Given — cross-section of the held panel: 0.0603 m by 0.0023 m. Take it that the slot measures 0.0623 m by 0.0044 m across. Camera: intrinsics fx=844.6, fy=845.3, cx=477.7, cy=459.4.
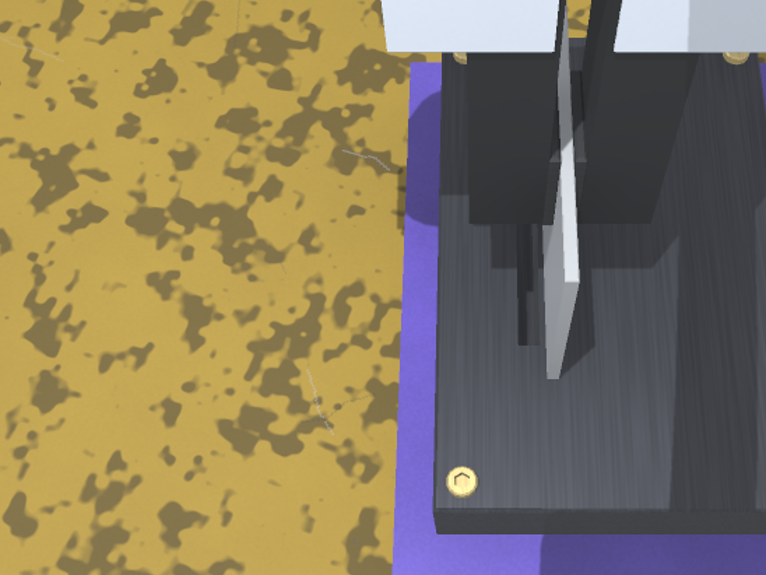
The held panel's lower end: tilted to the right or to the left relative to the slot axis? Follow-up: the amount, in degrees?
0°

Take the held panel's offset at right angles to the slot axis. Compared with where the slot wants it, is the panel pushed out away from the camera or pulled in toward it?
Pulled in

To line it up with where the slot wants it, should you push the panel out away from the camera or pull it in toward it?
Push out
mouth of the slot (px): (526, 213)
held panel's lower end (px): (548, 247)
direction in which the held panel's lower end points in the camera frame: [0.00, 0.33, 0.94]

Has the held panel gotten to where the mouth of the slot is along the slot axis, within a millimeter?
yes
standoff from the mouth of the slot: 0.2 mm
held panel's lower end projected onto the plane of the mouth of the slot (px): (548, 247)
